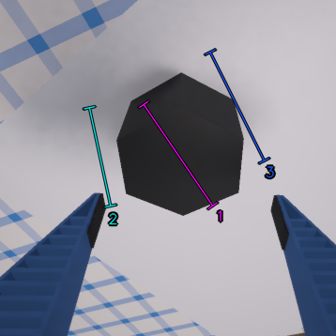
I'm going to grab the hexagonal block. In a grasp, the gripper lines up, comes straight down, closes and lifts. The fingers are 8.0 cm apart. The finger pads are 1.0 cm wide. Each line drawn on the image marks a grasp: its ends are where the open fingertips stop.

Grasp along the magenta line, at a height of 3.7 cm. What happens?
It's held firmly, and lifts cleanly.
